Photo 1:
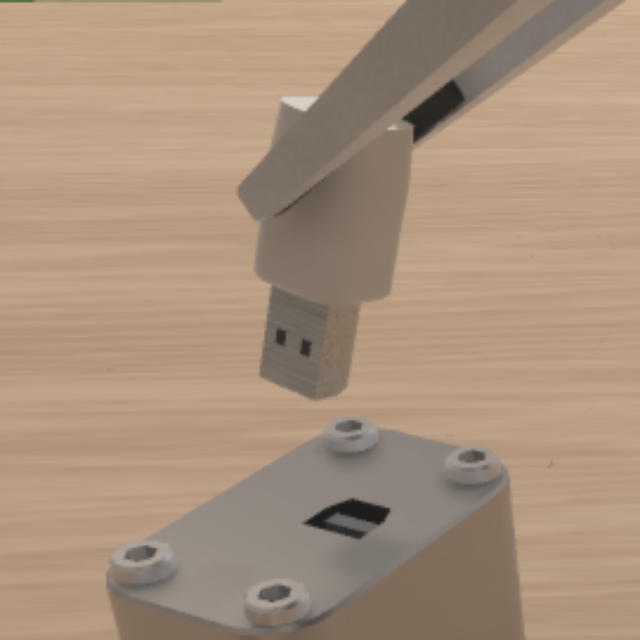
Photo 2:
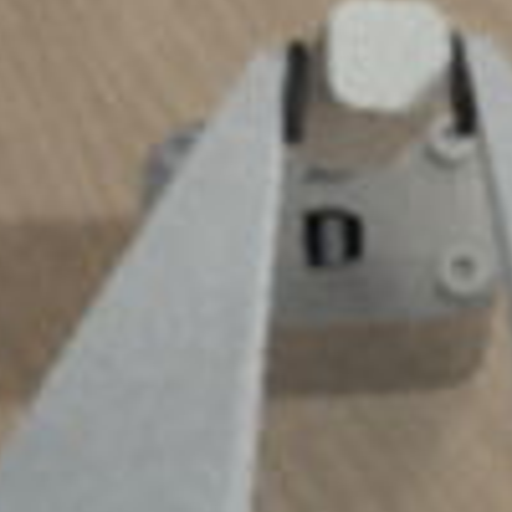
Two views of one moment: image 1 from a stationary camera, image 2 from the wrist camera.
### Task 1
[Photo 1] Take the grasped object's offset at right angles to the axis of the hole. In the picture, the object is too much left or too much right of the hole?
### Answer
Too much left
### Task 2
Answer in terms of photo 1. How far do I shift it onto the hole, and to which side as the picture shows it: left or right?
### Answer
3 mm to the right
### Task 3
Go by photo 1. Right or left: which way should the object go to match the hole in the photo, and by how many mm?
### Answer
Right, 3 mm
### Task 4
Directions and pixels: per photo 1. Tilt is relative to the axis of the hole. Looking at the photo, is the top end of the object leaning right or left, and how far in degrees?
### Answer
Right, 16°
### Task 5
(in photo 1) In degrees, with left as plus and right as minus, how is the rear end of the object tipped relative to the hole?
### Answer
-16°
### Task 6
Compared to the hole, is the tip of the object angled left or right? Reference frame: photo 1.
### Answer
Left.
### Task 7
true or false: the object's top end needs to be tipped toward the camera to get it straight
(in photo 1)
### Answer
true
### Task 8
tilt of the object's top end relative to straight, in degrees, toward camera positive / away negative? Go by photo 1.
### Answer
-3°
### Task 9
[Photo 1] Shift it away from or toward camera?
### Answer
Toward
